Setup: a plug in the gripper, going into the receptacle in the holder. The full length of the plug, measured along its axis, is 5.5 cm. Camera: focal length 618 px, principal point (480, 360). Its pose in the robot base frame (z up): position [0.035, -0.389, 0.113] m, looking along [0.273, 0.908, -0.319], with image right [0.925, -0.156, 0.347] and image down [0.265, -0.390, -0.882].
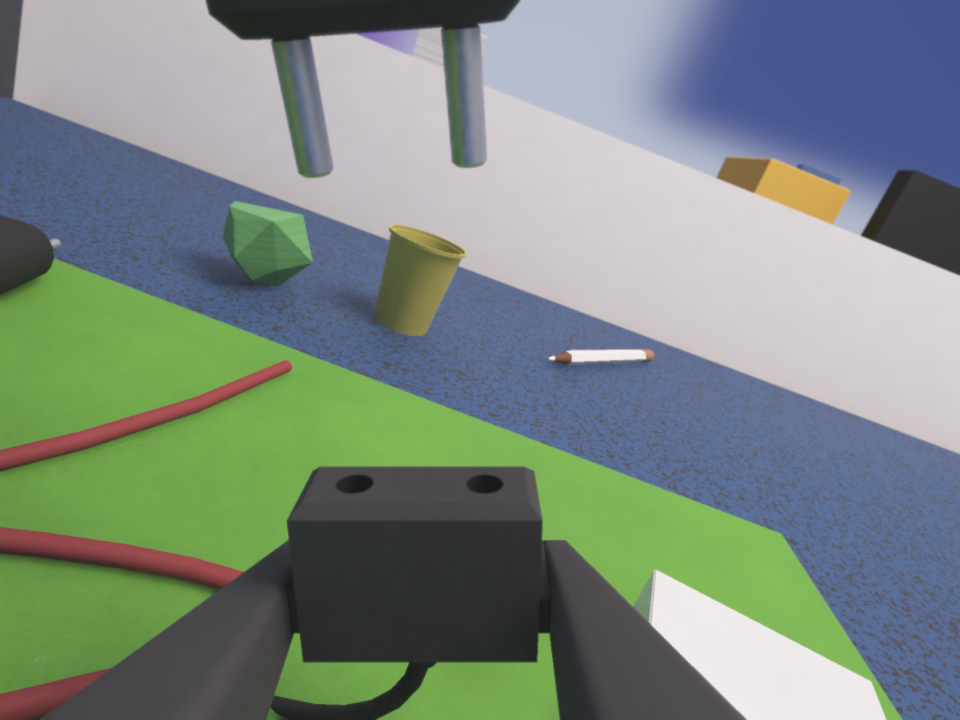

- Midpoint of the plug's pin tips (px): (393, 169)
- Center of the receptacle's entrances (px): (419, 483)
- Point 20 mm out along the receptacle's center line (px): (415, 353)
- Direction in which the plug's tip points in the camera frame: [0.06, 0.86, 0.51]
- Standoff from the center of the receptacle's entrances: 43.9 mm
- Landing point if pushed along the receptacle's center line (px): (406, 483)
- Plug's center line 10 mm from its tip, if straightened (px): (389, 81)
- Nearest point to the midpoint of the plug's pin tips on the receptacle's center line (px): (408, 169)
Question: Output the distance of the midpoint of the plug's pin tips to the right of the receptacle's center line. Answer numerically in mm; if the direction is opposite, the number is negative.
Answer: -1.9
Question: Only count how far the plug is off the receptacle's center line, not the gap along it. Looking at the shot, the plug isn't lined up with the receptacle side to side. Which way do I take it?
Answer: Right
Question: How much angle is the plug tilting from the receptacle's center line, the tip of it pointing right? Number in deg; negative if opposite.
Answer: +5
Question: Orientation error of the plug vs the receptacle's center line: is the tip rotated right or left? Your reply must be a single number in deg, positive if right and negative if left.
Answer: +5
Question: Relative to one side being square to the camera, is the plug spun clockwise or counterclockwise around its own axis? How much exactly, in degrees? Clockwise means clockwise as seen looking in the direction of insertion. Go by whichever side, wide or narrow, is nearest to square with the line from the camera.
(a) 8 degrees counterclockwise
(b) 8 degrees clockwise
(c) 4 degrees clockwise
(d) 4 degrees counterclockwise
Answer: b
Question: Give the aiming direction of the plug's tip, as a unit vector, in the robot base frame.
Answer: [0.42, 0.12, -0.90]
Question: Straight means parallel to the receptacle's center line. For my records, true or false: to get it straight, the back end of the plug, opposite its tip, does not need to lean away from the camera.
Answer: False
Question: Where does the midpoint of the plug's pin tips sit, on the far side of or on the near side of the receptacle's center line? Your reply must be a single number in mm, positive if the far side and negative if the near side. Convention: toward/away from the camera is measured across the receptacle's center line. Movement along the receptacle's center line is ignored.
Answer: +0.3
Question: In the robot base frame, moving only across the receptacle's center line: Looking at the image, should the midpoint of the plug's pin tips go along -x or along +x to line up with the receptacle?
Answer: +x
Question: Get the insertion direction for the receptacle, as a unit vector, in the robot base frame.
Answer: [0.34, -0.08, -0.94]
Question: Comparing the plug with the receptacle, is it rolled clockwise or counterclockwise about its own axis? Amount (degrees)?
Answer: 0 degrees
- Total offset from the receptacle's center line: 1.9 mm
